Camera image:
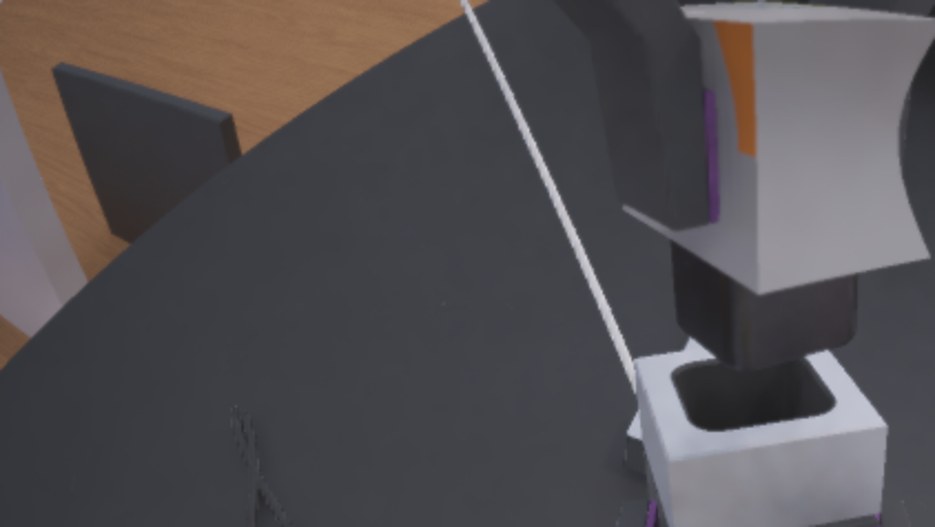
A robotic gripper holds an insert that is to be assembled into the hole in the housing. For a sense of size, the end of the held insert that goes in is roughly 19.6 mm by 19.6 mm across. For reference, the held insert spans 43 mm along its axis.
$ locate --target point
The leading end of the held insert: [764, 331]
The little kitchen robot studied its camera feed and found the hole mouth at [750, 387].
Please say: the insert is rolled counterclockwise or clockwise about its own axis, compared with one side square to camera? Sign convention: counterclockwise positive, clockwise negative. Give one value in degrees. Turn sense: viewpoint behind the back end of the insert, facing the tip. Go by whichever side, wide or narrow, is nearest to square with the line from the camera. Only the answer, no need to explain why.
30
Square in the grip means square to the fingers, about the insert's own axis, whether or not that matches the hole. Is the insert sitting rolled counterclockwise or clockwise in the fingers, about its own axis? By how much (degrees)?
Clockwise, 1°
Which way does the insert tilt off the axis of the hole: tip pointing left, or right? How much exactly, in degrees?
0°
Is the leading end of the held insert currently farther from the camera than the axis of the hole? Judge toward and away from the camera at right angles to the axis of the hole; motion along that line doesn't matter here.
No
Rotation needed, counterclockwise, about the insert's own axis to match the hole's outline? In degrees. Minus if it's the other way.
-14
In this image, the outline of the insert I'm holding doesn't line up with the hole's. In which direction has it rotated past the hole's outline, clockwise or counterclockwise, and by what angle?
Counterclockwise, 14°.
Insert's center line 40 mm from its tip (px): [759, 33]
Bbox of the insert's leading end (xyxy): [673, 295, 860, 375]
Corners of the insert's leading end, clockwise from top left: [673, 323], [787, 295], [860, 341], [736, 375]
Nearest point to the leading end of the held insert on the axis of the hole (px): [748, 311]
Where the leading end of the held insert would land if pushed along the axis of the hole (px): [765, 410]
